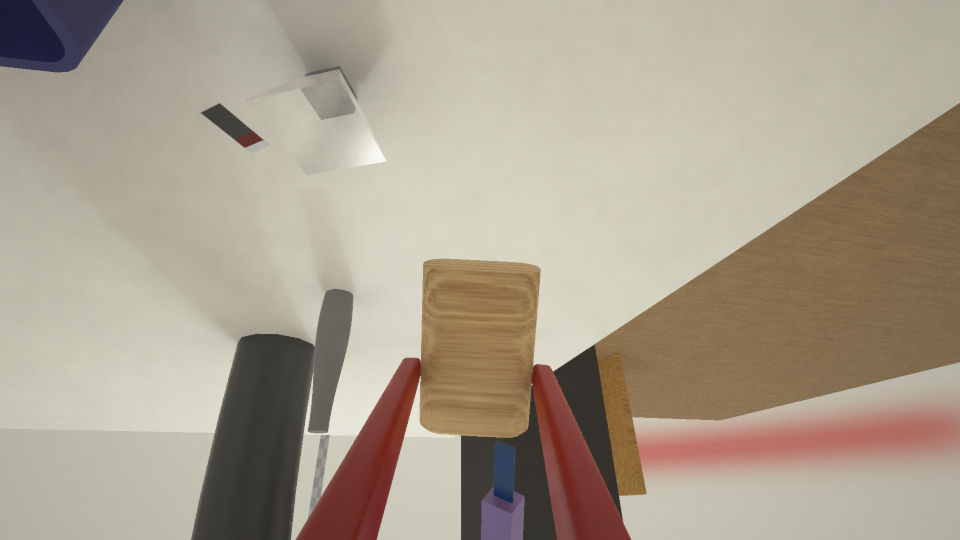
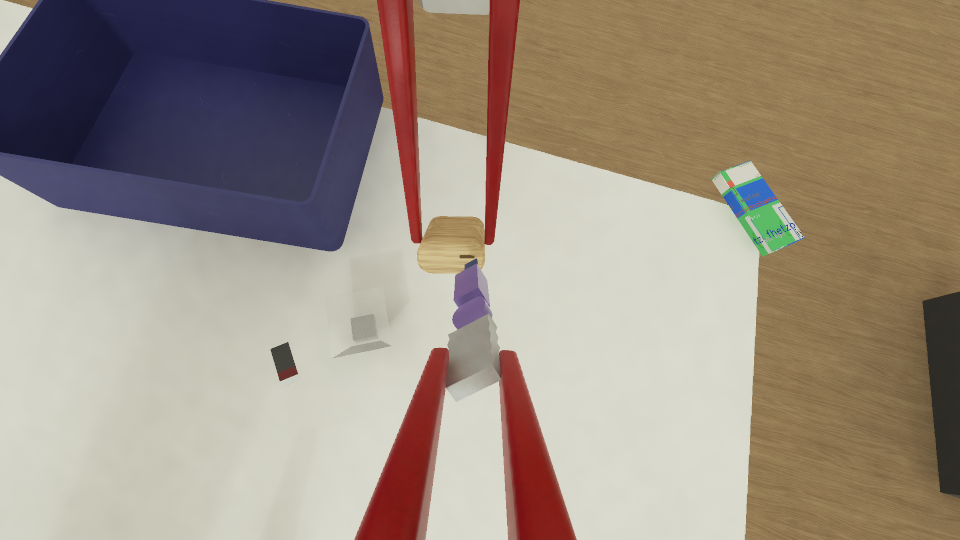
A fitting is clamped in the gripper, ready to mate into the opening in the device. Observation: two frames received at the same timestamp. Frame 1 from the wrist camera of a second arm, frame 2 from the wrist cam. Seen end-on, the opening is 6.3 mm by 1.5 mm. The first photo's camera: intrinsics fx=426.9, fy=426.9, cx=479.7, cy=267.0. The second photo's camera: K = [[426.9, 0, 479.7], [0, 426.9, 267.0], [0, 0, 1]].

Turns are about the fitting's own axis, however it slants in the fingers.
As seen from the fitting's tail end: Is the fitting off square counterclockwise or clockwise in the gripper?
Counterclockwise
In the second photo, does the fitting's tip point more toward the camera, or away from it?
Away
